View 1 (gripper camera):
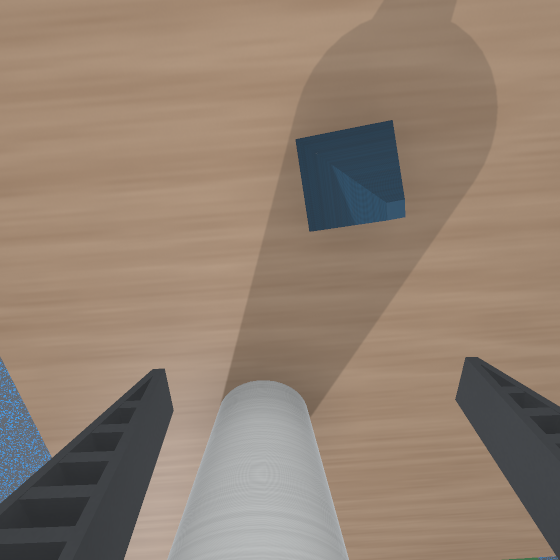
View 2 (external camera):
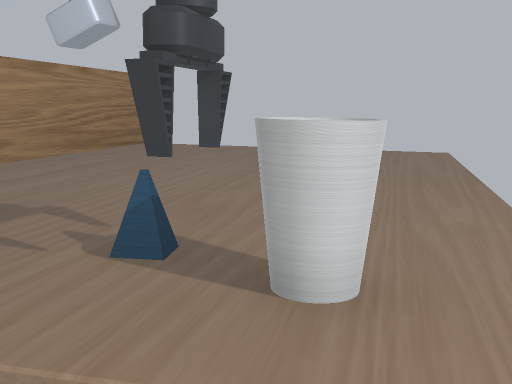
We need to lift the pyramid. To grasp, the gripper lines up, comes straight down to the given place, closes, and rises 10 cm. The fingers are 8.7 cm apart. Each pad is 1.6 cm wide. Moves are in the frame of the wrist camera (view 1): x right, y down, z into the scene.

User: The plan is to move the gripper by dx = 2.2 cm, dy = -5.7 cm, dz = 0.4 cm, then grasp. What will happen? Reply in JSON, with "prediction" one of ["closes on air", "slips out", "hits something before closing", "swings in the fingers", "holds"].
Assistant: {"prediction": "holds"}
